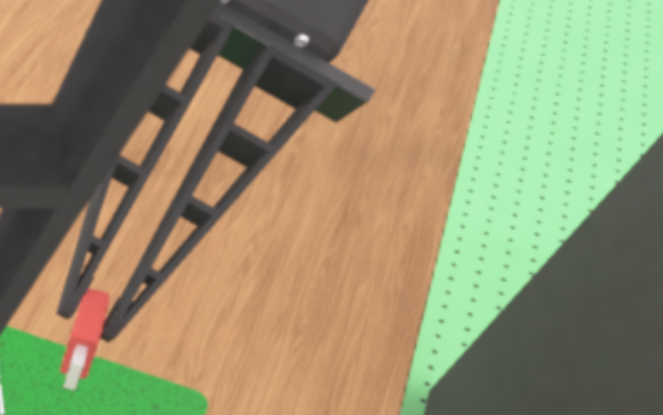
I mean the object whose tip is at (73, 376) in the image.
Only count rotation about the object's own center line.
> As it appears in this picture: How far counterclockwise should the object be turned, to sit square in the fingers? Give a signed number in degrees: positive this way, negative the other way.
-18
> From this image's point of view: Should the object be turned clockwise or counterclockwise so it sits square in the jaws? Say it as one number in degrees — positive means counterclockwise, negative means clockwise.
-18
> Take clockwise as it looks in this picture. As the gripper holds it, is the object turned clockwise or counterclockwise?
Counterclockwise
